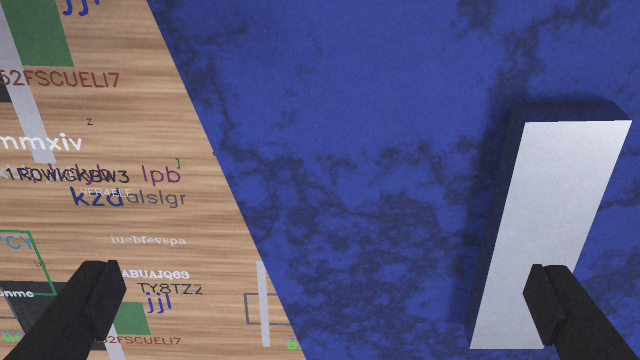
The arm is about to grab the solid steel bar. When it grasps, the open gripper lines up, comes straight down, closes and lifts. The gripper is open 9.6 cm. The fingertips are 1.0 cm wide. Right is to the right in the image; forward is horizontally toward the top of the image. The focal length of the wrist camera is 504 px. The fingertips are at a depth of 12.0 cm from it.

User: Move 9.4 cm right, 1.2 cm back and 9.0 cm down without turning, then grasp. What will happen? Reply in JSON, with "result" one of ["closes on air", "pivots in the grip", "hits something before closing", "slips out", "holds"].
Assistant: {"result": "pivots in the grip"}

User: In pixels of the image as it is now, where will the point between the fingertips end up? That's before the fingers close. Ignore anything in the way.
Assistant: (564, 127)

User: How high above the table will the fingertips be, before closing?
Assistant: 0.3 cm
